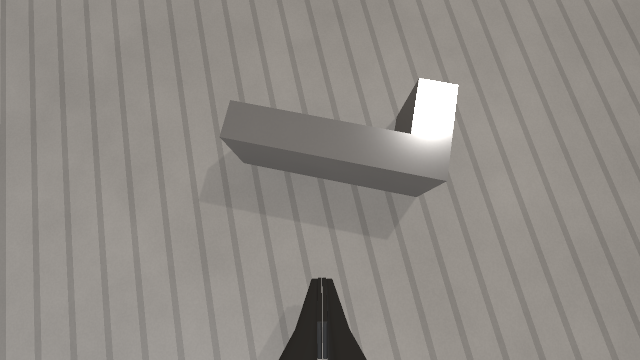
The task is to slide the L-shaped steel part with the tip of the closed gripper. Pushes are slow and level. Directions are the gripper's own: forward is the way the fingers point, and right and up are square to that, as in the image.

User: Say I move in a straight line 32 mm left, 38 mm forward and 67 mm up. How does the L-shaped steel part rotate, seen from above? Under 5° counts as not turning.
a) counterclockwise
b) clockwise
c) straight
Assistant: b
